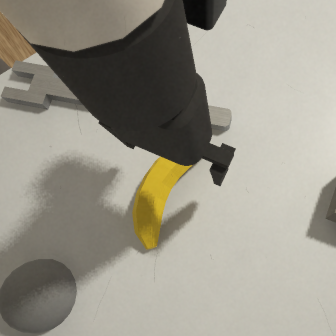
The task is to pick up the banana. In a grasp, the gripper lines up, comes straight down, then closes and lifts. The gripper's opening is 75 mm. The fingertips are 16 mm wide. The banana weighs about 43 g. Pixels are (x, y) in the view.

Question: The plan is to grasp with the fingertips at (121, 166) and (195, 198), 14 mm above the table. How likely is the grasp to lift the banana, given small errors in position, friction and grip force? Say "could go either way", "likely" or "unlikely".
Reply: could go either way
